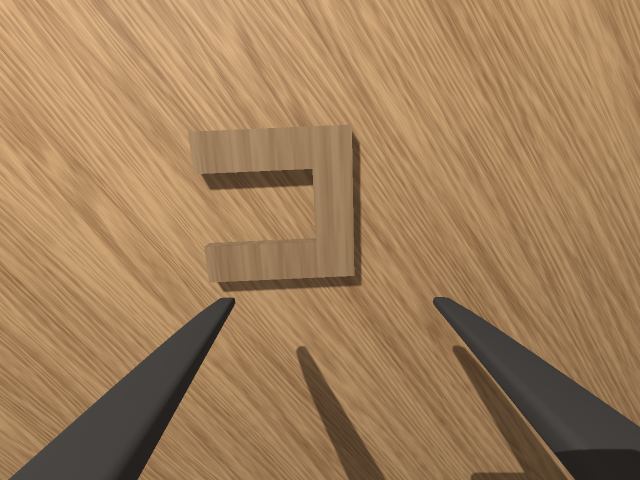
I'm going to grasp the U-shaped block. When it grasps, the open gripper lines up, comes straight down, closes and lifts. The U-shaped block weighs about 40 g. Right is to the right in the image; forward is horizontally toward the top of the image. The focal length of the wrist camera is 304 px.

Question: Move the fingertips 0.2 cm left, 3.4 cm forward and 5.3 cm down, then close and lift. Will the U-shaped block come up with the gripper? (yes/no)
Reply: yes

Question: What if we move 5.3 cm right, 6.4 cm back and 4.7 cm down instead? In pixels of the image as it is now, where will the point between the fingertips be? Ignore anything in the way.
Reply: (402, 353)

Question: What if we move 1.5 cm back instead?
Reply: (334, 326)

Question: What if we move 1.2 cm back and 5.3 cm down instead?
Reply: (329, 284)

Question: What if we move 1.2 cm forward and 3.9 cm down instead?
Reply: (331, 257)

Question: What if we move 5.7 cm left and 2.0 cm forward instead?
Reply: (223, 265)
